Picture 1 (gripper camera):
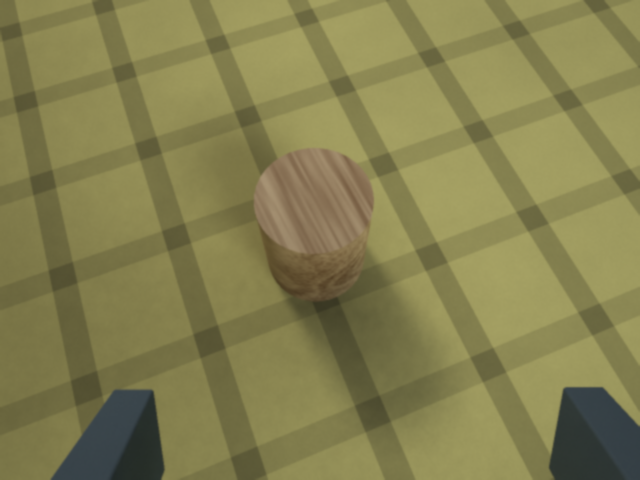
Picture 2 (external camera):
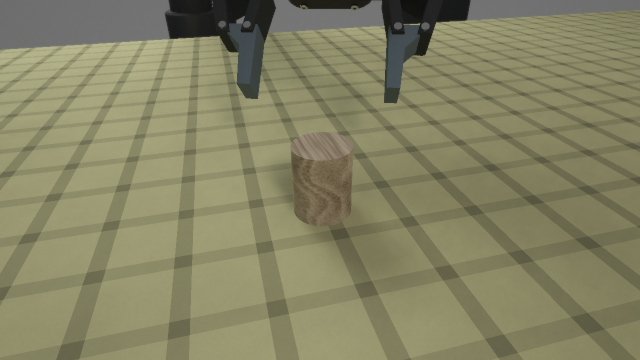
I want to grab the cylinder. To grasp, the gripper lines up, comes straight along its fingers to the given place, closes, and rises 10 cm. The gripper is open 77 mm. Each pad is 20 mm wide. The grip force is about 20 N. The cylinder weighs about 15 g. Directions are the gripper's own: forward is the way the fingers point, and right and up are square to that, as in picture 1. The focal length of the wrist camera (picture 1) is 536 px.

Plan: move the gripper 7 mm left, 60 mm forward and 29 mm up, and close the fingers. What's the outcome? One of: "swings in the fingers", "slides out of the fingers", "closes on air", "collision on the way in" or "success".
success
